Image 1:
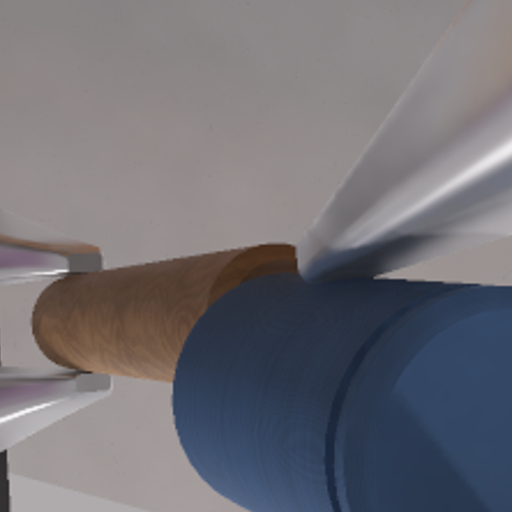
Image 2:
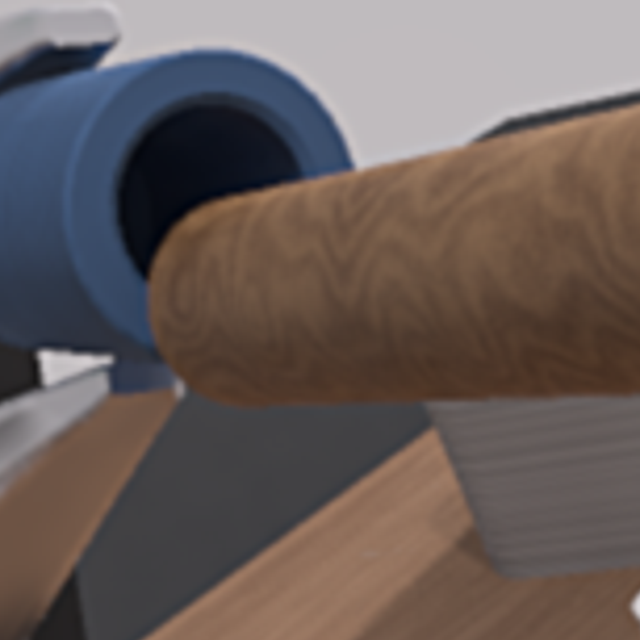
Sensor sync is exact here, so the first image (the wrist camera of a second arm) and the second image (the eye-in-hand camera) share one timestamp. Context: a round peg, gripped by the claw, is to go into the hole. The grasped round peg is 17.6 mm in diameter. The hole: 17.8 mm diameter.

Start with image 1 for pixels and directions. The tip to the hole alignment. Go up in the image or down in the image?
down

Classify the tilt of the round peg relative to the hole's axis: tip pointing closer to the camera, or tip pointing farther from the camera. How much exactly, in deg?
1.3 degrees closer

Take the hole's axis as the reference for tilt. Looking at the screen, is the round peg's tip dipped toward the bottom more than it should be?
No

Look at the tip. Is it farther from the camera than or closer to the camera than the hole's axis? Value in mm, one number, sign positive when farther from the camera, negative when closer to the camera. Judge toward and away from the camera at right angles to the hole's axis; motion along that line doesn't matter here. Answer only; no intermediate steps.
-1.8

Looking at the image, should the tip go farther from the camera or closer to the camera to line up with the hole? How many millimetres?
1.8 mm farther
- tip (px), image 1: [284, 319]
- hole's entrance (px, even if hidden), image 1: [285, 392]
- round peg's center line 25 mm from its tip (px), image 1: [209, 320]
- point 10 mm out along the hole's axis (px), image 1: [251, 383]
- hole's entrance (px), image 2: [218, 207]
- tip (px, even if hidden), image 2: [235, 303]
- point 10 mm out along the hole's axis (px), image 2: [267, 204]
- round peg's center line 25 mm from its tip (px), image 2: [368, 286]
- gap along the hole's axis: 0.5 mm
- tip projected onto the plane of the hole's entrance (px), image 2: [233, 303]
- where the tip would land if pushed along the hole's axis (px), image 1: [286, 319]
